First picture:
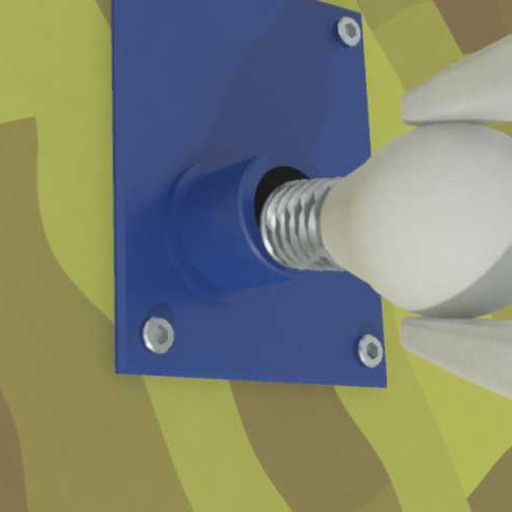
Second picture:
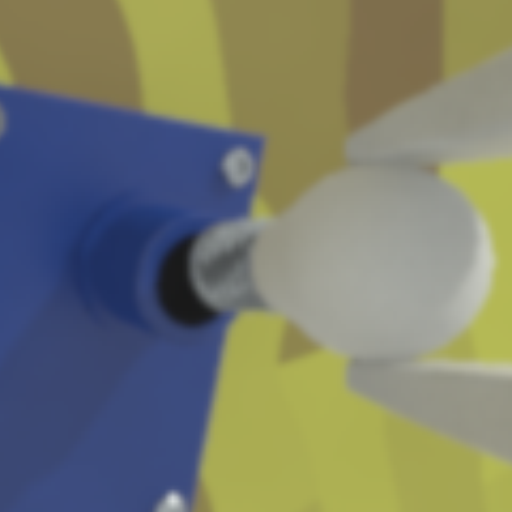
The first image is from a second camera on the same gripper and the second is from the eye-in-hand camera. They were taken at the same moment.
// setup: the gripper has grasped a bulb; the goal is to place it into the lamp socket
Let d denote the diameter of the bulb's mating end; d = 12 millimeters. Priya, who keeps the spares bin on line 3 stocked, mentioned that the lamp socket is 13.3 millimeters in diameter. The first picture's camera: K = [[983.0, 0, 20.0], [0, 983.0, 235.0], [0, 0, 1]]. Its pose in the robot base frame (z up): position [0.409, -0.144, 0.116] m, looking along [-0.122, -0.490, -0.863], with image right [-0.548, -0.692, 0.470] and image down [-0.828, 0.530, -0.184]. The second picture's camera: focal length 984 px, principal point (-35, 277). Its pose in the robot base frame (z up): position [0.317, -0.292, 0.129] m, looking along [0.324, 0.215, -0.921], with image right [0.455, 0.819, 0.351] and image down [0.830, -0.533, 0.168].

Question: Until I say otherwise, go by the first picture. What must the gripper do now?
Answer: Swing the bulb's rear end 9 degrees toward the top of the picture and 6 degrees away from the viewer, pivoting on its leading end. Shift the bulb 1.7 mm toward the top of the picture and 2.9 mm away from the viewer. Then push it straight in.
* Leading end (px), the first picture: (293, 225)
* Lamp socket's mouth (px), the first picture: (291, 212)
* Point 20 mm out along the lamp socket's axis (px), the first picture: (408, 178)
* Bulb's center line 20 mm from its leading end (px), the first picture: (409, 222)
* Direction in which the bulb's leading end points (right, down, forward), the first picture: [-0.42, 0.01, 0.91]
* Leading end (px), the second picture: (225, 266)
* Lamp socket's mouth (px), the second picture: (197, 280)
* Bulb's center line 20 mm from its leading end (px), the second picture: (340, 263)
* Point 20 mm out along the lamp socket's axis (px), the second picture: (295, 309)
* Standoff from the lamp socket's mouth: 2.6 mm
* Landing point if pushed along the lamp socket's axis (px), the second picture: (214, 263)
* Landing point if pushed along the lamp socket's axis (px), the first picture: (280, 228)

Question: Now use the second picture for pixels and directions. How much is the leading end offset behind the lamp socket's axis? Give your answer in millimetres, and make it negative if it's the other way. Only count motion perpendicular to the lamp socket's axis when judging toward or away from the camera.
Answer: 1.8

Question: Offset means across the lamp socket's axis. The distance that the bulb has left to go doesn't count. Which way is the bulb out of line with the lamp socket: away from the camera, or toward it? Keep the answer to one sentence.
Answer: It is out of line away from the camera.

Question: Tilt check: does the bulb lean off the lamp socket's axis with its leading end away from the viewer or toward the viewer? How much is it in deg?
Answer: 1 degree toward
